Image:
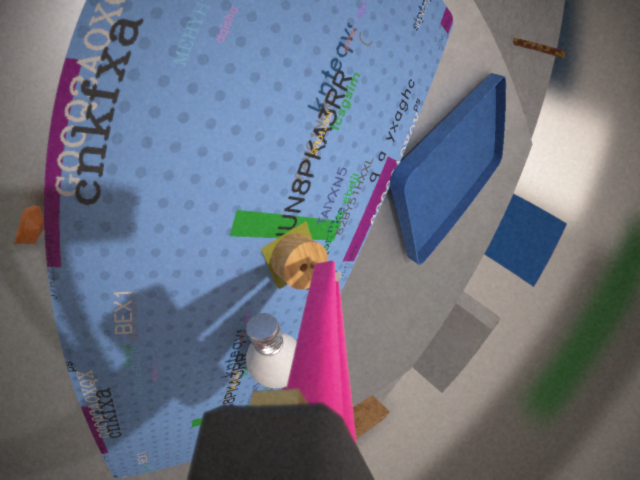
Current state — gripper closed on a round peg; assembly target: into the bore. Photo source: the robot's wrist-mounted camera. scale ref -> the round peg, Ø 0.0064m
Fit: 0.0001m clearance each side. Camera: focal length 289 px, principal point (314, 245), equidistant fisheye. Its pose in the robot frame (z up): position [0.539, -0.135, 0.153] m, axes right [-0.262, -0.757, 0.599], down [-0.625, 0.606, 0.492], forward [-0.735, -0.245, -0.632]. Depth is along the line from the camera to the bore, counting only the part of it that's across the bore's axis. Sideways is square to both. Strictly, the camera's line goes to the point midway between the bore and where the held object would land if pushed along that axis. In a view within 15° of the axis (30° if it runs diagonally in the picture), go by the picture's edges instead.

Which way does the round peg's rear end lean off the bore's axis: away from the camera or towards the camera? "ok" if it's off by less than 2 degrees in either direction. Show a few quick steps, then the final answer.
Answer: Tip at (313, 265)
30 mm back along its center line: (337, 276)
If it were straight, that would be at (339, 282)
The difference has a component of 4.7 px towards the camera
At about 1.05 px/mm, that's 4.7 / 1.05 = 4.5 mm
Its rear end leans asin(4.5 / 30) = 9° that way, so its tip points away from the camera
Answer: Towards
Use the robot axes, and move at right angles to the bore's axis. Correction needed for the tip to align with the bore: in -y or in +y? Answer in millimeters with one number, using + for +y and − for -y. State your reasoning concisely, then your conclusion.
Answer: Move down in the image ≈ 5.6 mm, along [-0.31, 0.95, 0.10]
Move away from the camera ≈ -3.4 mm, along [-0.93, -0.32, 0.19]
y: 5.6 × 0.95 + -3.4 × -0.32 = 6.4 mm
Answer: 6.4
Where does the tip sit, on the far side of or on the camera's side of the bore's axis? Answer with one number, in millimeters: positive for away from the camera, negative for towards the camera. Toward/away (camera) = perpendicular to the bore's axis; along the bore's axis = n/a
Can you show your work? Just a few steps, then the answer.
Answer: Tip at (313, 265), bore at (303, 267)
Gap along the axis ≈ 3.2 mm
Pushed straight in, it lands at (311, 263)
Its miss has a component of 3.5 px away from the camera
Scale that way ≈ 1.04 px/mm
Offset = 3.5 / 1.04 = 3.4 mm
Answer: 3.4
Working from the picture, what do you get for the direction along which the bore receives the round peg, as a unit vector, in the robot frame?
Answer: [-0.21, 0.03, -0.98]
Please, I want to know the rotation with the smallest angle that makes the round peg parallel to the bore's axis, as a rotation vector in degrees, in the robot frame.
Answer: [-2, -10, 0]
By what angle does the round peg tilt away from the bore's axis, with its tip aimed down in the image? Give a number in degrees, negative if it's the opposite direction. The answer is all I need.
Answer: 5
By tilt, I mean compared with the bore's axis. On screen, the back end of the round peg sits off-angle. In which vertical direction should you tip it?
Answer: Down
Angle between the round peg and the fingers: 38 degrees
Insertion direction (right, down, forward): [-0.55, -0.33, 0.77]
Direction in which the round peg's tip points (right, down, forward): [-0.51, -0.18, 0.84]
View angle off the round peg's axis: 34 degrees
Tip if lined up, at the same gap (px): (306, 269)
